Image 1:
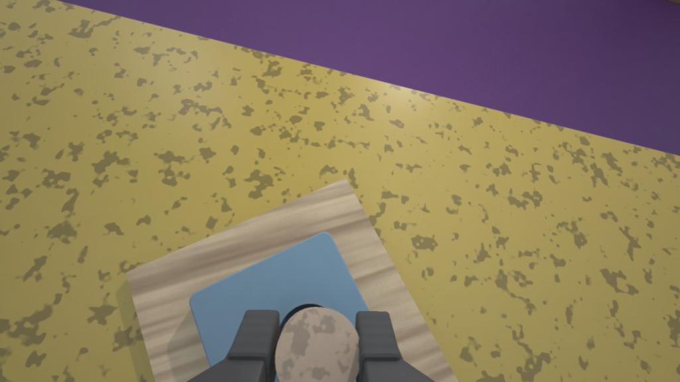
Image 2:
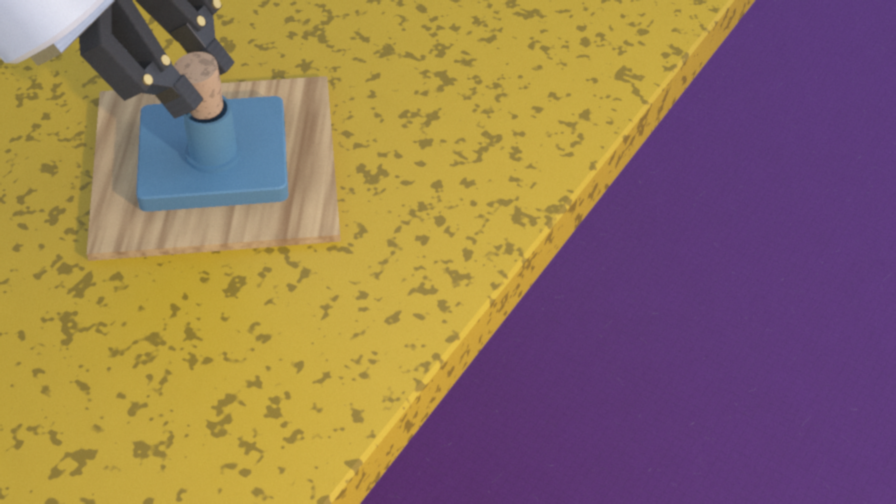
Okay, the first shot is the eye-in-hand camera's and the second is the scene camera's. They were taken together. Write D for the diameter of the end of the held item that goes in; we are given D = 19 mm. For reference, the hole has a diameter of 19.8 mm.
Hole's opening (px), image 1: (308, 336)
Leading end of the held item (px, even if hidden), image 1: (309, 337)
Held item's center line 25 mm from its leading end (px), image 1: (319, 353)
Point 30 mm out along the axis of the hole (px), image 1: (310, 351)
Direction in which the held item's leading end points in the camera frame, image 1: [-0.19, 0.32, 0.93]
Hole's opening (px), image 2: (206, 108)
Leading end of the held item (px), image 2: (205, 106)
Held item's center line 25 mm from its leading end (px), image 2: (195, 68)
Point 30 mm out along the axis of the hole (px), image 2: (198, 59)
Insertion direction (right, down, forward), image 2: [-0.01, 0.66, 0.75]
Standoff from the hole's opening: 1.4 mm
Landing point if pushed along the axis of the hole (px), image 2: (206, 108)
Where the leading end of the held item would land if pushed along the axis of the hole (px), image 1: (309, 336)

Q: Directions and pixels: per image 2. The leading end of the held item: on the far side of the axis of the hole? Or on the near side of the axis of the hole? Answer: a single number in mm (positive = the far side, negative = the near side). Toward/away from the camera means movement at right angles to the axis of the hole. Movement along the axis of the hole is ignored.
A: -0.1

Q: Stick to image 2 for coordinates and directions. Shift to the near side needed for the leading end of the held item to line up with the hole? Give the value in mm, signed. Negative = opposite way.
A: -0.1

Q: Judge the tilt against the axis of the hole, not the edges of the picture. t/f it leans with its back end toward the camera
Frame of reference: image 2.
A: true

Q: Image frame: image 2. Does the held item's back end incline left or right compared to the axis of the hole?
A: Left

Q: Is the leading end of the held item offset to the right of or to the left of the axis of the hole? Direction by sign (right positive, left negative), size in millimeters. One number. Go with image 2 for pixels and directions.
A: -0.1
